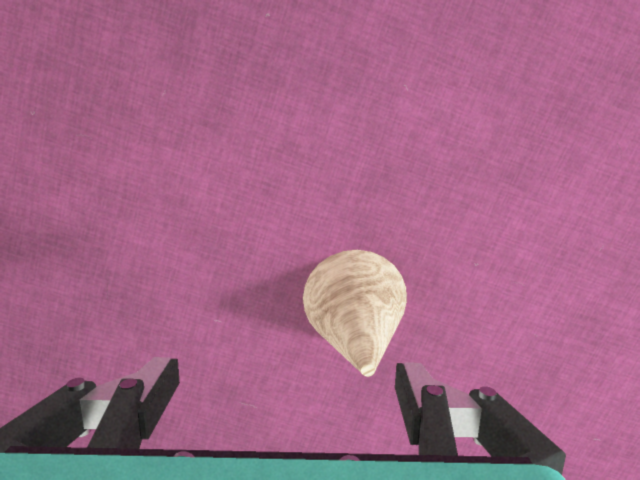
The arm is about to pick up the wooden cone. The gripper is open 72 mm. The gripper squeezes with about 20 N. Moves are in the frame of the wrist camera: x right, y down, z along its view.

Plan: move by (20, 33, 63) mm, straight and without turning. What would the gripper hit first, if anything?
Nothing

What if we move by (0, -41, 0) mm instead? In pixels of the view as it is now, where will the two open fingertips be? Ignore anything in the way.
(179, 246) and (395, 251)

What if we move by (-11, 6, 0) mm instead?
(145, 388) and (361, 392)

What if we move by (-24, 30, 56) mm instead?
(167, 396) and (321, 399)

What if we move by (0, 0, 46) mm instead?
(214, 338) and (376, 341)
